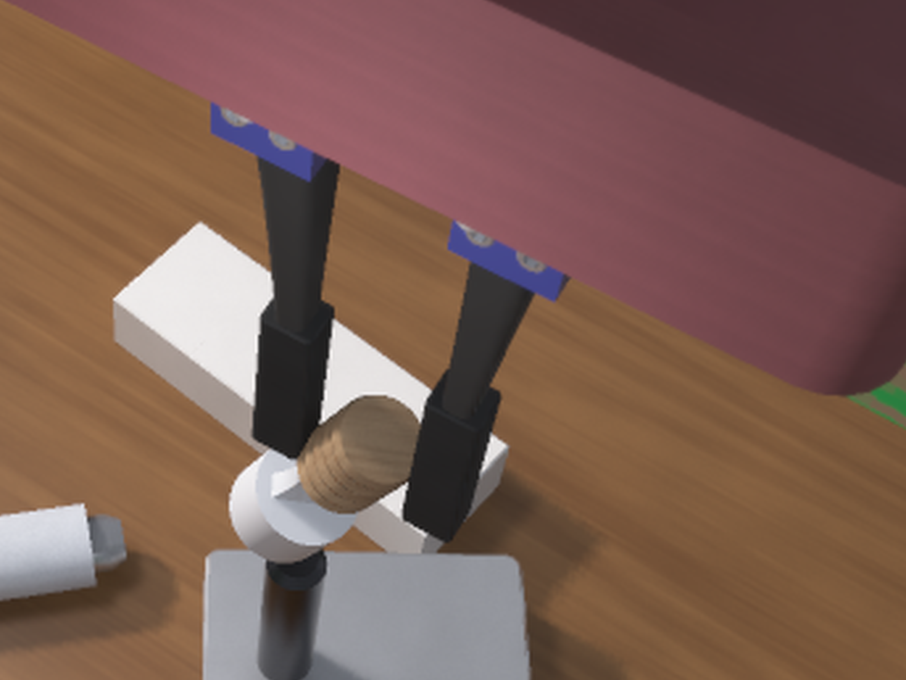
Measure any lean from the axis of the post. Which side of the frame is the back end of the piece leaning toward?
Right
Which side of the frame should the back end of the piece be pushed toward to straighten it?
Left
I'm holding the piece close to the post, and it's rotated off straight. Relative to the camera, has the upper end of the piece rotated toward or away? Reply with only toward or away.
toward
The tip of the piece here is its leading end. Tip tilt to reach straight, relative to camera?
12° toward the camera.
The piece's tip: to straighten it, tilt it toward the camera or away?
Toward, by 12°.
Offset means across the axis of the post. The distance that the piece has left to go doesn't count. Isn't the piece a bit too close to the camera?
No
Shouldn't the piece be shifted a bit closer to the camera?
Yes
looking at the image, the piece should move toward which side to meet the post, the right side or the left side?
the right side
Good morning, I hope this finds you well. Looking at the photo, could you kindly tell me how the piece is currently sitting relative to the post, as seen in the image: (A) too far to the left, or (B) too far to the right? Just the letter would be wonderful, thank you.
A
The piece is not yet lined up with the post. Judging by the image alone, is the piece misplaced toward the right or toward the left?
Toward the left
